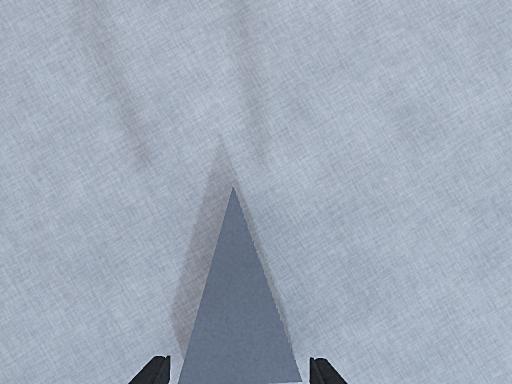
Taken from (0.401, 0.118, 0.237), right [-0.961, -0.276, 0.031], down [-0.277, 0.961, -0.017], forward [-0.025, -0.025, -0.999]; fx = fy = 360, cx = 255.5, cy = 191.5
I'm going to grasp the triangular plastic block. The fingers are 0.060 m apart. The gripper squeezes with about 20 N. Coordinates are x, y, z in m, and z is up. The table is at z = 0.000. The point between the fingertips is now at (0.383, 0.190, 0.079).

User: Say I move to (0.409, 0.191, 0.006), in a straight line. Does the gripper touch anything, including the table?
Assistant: Yes.

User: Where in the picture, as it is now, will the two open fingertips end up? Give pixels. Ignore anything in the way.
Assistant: (152, 304) and (247, 306)

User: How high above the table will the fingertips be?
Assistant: 0.006 m
